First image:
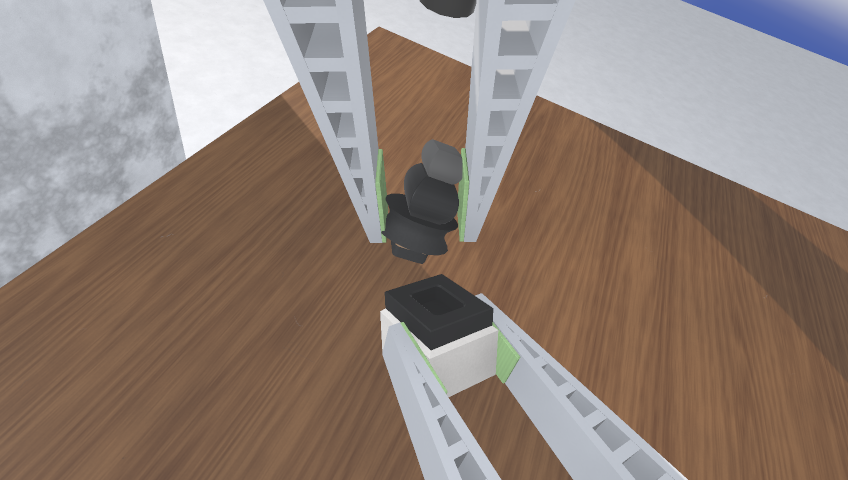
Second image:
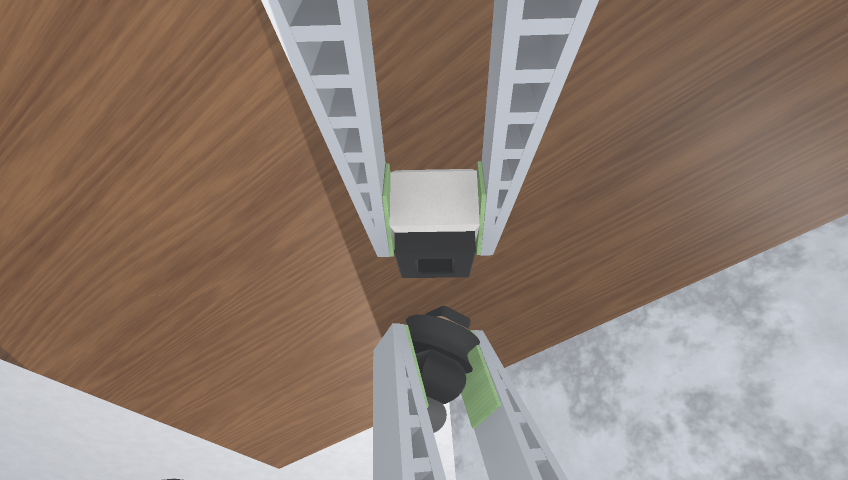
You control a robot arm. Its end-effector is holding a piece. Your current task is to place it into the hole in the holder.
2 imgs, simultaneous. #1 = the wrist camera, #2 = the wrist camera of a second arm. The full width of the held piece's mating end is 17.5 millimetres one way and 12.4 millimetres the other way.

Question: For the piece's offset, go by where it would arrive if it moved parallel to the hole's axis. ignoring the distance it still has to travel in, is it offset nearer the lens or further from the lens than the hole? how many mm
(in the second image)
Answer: further from the lens, 13.9 mm

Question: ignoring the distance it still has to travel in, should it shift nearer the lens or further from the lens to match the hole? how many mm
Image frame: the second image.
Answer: nearer the lens, 13.9 mm

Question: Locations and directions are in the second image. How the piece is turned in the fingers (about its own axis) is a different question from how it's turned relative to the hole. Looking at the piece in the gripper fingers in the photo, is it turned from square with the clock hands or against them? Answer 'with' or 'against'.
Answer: against

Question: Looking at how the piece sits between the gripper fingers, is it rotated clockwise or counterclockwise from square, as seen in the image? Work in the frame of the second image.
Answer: Counterclockwise

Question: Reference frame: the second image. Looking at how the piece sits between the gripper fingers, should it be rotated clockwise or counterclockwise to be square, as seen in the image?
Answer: Clockwise

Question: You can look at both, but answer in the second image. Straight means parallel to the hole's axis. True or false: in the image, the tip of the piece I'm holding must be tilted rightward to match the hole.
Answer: False

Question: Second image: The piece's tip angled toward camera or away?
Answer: away

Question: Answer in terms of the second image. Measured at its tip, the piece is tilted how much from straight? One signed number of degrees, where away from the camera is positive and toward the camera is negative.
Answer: +12°

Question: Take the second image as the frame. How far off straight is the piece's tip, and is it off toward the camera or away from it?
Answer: 12°, away from the camera

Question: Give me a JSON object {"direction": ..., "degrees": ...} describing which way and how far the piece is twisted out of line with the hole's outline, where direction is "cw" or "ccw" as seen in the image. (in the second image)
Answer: {"direction": "cw", "degrees": 26}

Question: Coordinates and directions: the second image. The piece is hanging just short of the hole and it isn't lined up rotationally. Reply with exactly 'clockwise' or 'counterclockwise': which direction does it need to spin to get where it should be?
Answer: counterclockwise

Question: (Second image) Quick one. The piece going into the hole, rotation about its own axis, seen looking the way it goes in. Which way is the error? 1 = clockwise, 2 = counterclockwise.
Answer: 1

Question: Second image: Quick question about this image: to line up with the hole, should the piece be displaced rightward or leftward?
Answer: It should be displaced leftward.
